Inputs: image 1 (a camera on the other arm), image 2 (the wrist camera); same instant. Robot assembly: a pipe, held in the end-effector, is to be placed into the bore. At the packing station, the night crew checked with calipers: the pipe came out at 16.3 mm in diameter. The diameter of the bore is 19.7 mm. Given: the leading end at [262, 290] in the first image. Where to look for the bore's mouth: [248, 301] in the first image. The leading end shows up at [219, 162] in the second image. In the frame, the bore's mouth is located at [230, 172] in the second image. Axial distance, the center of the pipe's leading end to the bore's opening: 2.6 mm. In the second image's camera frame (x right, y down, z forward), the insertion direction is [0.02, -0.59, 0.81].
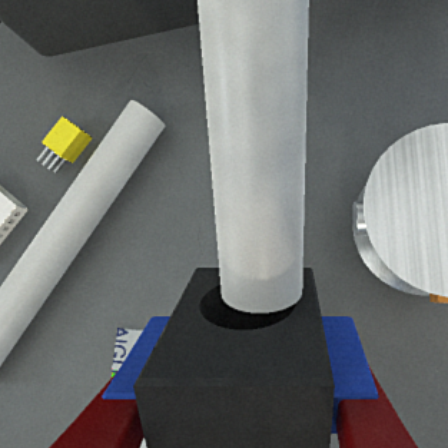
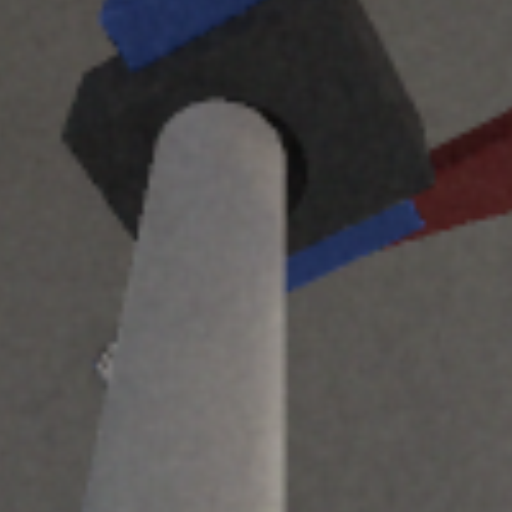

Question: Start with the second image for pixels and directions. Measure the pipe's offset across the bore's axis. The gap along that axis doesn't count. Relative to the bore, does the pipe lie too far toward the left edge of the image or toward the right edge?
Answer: It lies too far toward the left edge.

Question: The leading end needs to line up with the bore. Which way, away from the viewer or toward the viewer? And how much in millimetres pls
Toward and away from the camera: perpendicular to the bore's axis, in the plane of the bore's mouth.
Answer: 2 mm away

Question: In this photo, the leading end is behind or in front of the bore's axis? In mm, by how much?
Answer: 2 mm in front
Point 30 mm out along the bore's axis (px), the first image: [241, 150]
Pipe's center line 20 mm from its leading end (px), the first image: [259, 193]
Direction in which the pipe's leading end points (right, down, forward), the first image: [0.00, 0.92, 0.38]
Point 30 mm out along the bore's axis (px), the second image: [221, 291]
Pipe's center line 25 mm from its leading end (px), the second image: [209, 259]
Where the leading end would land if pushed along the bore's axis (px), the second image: [220, 153]
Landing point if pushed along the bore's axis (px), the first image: [262, 301]

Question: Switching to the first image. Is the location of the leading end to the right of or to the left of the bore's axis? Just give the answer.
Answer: Right

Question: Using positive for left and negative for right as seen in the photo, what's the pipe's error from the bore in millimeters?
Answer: -3 mm
